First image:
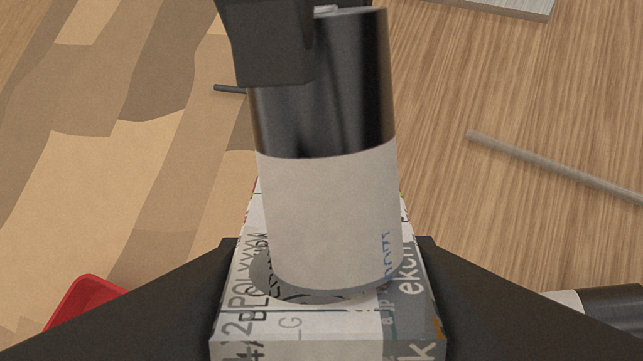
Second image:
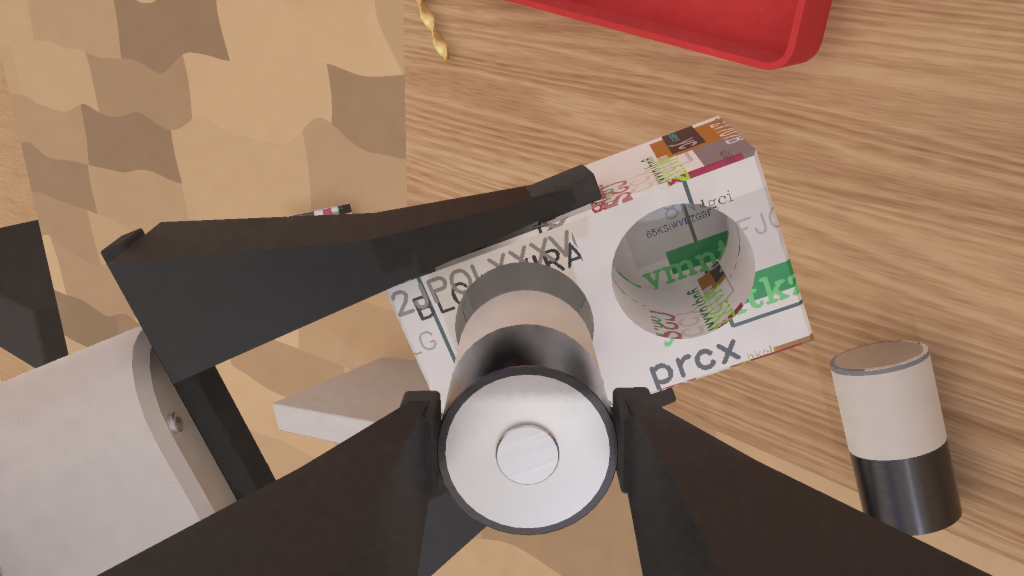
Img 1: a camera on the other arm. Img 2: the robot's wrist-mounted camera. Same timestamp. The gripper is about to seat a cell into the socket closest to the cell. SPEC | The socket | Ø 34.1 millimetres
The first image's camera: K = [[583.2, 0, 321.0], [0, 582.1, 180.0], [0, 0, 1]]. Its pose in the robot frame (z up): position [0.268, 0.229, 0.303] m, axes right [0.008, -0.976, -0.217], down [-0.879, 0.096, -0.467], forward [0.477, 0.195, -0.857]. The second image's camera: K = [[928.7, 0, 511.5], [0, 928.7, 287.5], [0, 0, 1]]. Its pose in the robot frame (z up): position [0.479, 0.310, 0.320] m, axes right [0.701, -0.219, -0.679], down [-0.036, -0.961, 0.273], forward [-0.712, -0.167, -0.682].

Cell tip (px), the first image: [338, 264]
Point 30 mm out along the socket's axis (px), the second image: [520, 380]
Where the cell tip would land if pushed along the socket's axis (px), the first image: [338, 270]
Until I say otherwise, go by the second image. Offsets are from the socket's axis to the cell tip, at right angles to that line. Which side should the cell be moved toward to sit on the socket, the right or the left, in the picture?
left
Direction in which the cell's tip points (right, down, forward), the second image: [0.01, -0.22, 0.97]
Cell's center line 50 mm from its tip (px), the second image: [527, 430]
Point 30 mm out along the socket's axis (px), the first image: [313, 156]
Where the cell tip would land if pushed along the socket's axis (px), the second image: [525, 350]
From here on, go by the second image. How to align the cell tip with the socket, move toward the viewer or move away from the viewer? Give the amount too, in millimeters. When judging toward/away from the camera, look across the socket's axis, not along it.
Toward, 6.0 mm
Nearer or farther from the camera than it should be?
farther
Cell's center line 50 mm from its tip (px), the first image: [317, 64]
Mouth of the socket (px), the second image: [524, 328]
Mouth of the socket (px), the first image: [315, 266]
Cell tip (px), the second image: [525, 353]
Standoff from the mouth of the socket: 1.8 mm
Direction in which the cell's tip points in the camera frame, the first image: [0.10, 0.94, 0.31]
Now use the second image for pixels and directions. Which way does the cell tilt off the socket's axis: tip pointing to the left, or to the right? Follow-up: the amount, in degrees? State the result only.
Left, 1.2°
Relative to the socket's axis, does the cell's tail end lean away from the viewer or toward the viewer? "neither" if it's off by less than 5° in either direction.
Toward
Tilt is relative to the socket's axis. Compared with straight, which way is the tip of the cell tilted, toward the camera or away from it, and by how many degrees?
Away from the camera, 6.3°
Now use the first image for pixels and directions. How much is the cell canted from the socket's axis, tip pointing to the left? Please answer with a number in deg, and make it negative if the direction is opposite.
-5.3
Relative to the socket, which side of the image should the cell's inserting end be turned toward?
Left
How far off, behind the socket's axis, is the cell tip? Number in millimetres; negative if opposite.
-1.8
